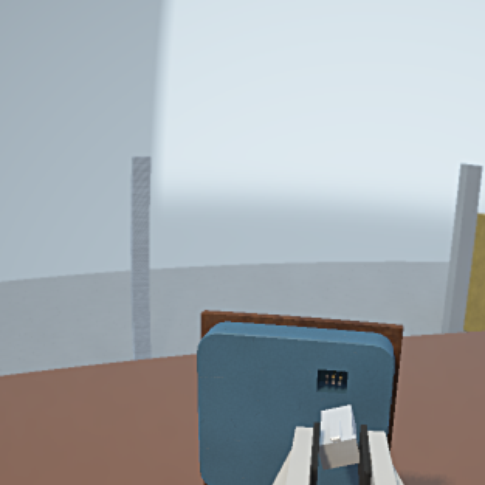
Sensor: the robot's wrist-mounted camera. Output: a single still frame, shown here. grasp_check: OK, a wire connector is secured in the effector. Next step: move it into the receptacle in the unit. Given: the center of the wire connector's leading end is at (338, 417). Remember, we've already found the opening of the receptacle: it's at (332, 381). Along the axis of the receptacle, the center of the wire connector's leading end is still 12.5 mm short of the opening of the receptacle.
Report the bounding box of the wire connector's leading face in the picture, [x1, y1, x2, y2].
[321, 404, 355, 430]
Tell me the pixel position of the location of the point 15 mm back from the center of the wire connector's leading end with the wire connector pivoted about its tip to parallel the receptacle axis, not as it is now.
(335, 440)
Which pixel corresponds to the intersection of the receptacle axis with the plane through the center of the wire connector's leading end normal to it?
(328, 396)
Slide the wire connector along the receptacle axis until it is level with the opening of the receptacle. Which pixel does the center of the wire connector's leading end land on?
(341, 401)
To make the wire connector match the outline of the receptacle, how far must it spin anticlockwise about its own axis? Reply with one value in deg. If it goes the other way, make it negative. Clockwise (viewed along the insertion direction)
-17
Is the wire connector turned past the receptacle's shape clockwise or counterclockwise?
counterclockwise
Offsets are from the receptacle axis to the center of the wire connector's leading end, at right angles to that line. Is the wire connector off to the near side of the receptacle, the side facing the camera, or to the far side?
far
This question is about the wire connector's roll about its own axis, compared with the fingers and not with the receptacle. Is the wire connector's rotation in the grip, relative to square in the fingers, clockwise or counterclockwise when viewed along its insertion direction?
Counterclockwise
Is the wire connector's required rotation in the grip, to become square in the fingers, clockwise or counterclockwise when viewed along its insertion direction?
Clockwise
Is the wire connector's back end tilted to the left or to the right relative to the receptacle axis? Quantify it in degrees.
4 degrees right
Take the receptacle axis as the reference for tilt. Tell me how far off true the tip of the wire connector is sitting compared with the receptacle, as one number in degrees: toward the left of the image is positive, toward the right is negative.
4°
